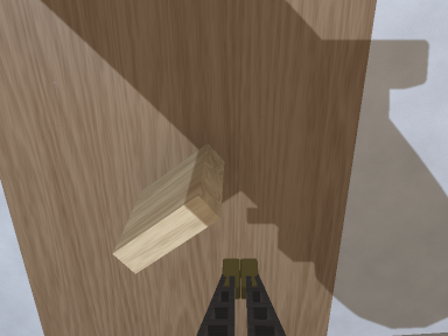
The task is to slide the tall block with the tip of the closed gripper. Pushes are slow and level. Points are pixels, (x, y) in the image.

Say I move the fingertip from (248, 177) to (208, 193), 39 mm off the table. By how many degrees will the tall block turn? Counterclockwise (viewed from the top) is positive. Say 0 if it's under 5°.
0
